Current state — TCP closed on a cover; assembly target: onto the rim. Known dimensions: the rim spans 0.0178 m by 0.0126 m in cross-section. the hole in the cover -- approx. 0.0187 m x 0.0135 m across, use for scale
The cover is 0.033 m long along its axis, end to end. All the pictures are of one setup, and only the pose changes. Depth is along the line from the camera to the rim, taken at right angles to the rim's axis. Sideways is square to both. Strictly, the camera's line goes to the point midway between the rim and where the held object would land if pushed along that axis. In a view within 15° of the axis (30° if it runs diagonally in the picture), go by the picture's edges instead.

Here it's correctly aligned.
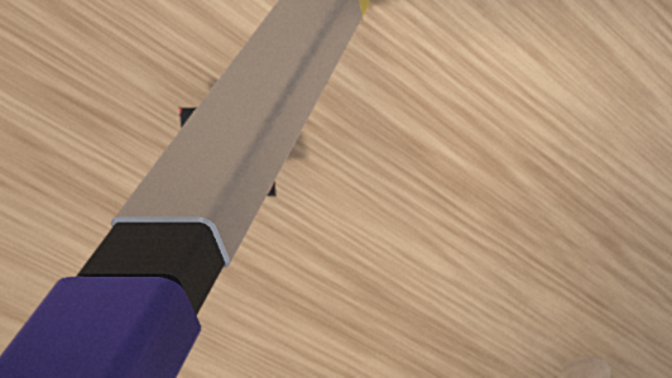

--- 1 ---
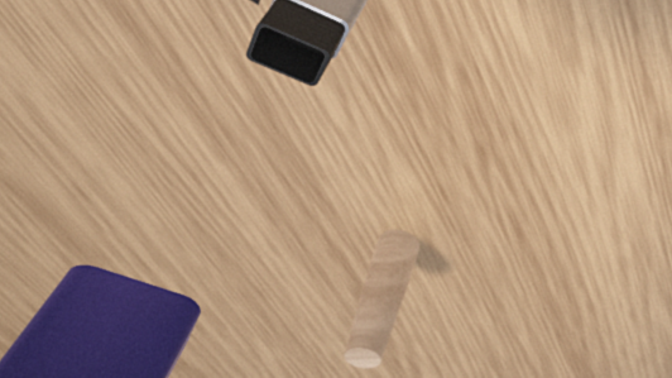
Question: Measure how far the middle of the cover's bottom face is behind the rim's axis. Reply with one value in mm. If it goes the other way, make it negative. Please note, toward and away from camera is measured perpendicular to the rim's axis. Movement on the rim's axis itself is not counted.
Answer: 7.4
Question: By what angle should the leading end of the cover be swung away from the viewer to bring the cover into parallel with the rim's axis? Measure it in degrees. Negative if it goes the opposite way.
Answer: -3

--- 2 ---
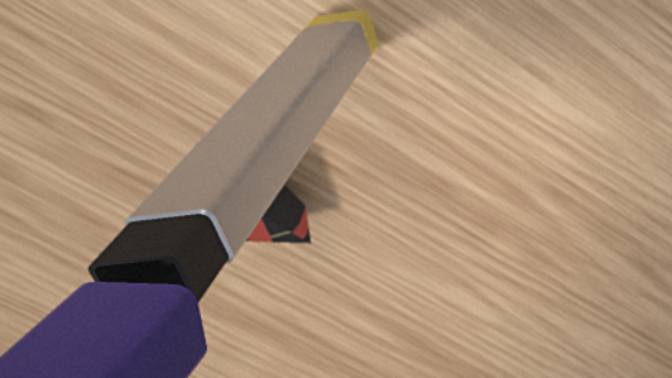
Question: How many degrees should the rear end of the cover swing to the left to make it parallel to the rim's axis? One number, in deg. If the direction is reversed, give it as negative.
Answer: -6
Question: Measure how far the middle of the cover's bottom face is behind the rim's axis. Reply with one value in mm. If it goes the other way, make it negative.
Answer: -4.3
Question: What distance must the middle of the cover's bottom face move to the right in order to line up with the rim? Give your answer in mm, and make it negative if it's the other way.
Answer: -3.7
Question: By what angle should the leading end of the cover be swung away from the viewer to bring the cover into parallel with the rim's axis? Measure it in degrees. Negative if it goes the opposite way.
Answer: -5

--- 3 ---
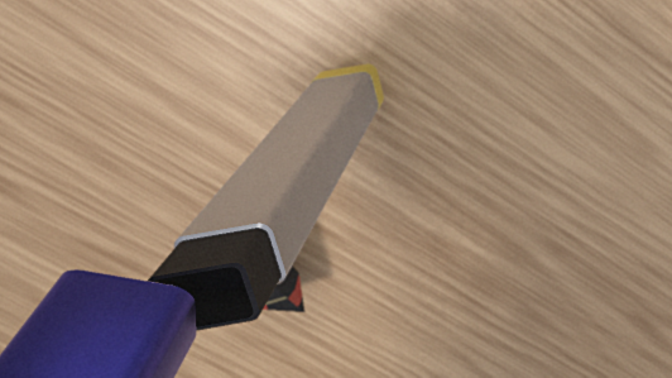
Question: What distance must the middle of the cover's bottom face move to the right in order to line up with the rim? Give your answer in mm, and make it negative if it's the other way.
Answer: 9.1
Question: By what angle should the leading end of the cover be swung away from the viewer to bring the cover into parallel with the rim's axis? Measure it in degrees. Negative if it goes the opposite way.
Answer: 16

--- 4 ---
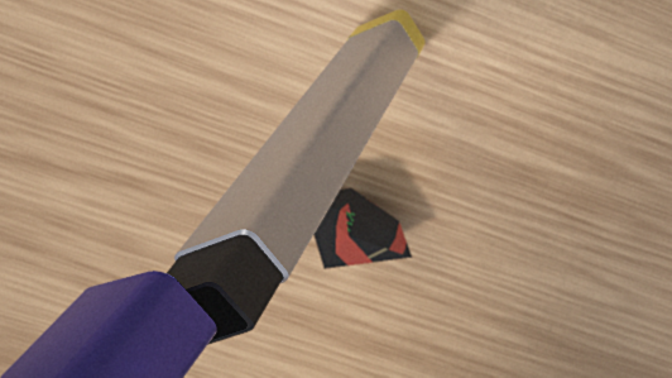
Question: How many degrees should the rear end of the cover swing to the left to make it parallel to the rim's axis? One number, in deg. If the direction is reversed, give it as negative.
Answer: -3
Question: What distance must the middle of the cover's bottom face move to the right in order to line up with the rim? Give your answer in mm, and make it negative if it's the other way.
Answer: 6.9
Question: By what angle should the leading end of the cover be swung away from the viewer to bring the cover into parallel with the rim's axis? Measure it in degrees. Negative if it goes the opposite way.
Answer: 5

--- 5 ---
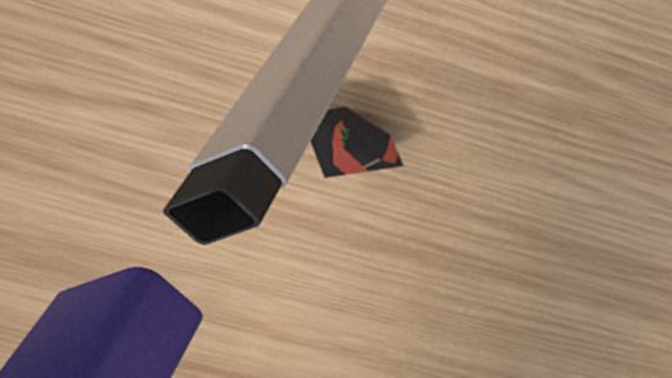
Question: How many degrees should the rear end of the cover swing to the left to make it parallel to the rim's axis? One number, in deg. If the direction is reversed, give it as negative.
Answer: 1
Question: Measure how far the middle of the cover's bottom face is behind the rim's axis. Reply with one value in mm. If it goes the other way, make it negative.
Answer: -8.6
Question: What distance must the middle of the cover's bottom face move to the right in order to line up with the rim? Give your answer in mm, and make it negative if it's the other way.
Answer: 3.4
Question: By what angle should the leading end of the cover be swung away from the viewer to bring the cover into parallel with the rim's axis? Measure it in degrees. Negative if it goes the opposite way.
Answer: -2

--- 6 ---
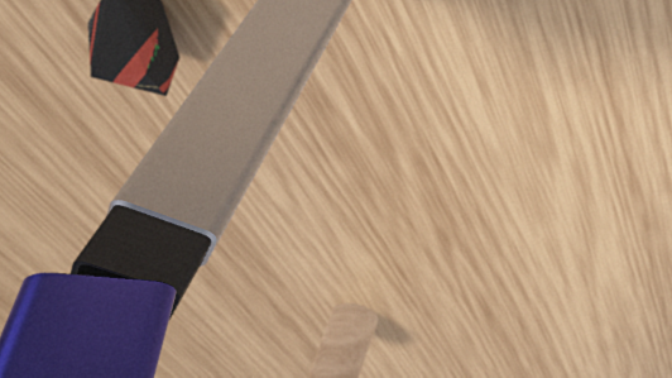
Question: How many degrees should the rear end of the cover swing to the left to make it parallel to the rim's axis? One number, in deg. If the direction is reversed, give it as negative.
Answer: 14
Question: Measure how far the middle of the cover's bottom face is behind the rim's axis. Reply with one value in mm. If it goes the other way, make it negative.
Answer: -3.9
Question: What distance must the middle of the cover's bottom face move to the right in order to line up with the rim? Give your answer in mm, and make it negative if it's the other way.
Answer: 2.6

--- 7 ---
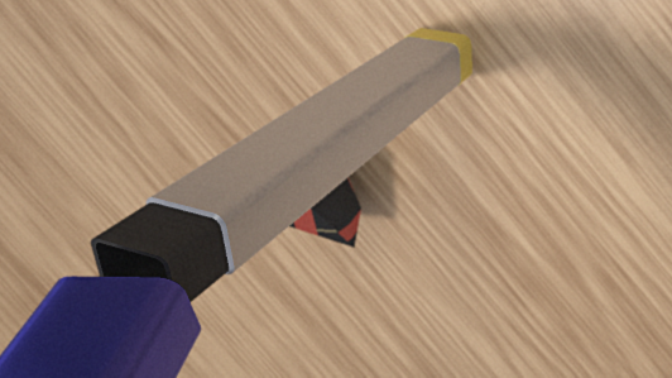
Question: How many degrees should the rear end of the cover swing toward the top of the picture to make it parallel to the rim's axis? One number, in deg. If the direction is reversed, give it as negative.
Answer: 20
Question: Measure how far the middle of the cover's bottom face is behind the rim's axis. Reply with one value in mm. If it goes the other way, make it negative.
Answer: -1.6
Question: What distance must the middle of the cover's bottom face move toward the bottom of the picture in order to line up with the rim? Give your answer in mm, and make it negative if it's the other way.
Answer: -3.9
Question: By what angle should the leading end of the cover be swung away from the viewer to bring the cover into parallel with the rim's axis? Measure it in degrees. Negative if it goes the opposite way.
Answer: -6
